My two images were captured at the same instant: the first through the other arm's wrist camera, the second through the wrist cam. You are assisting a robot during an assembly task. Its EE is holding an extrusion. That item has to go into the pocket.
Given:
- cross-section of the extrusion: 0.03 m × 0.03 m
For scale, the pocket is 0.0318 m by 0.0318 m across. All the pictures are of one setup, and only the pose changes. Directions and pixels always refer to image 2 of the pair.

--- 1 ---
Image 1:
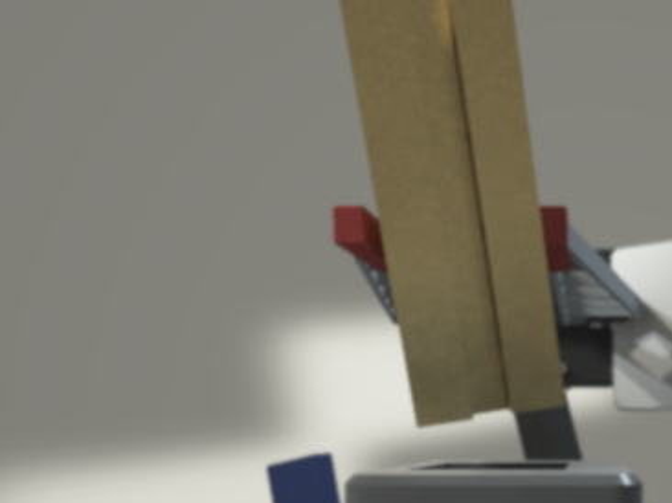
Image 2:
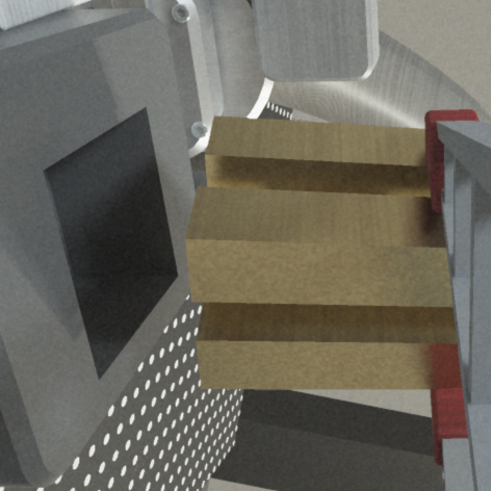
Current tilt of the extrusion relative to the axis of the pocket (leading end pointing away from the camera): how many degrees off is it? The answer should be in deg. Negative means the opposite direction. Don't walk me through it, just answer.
-12
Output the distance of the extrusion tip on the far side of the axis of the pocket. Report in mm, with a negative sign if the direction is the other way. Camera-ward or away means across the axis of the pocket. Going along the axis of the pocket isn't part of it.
+1.0
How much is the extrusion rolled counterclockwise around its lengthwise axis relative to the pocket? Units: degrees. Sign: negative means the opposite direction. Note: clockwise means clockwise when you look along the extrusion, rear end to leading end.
+15
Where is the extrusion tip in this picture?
(207, 250)
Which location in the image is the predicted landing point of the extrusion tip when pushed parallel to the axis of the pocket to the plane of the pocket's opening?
(127, 249)

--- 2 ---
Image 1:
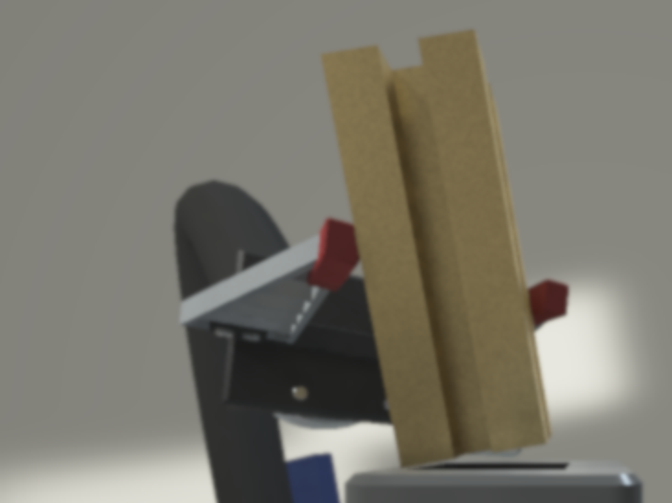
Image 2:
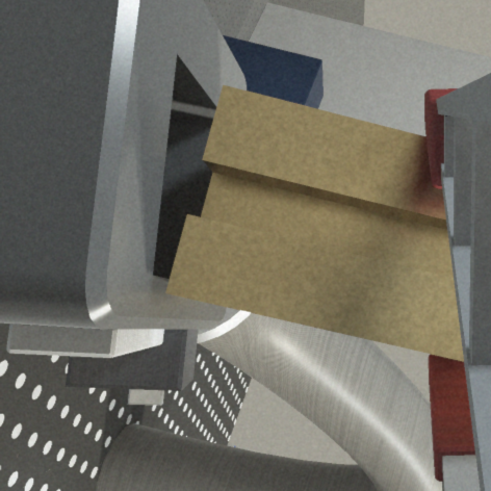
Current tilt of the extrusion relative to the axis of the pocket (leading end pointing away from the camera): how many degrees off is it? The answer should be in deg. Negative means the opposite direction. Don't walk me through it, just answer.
-3
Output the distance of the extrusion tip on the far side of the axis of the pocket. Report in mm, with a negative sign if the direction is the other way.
-2.7
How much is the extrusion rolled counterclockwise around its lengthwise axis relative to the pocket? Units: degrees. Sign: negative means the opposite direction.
+1
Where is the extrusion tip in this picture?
(213, 204)
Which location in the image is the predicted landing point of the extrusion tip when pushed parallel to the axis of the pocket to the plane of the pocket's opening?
(190, 202)
